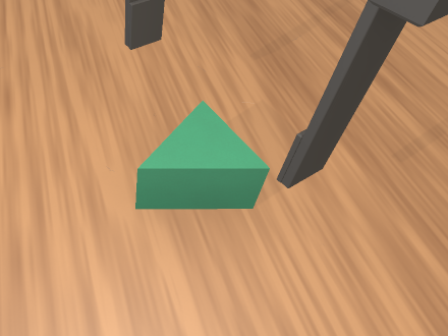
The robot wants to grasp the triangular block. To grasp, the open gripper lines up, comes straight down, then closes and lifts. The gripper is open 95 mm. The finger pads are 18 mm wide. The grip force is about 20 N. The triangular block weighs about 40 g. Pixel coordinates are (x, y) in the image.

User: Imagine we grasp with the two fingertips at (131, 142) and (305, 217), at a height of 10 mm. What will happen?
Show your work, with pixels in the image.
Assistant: Way in: clear.
The fingers overlap it by 20 mm from their tips.
Width at the pads: 48 mm
Once gripped, the pads press on it head-on.
Weight: about 40 g
Center of mass: (198, 165), 8 mm horizontally from the middle of where it's gripped
The pads can hold that.
Answer: It's held firmly, and lifts cleanly.
